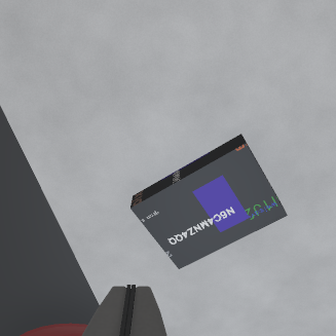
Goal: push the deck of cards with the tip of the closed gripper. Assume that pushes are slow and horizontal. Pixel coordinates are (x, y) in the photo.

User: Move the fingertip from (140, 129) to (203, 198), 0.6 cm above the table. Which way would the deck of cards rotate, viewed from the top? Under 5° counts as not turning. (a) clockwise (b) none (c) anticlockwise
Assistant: b
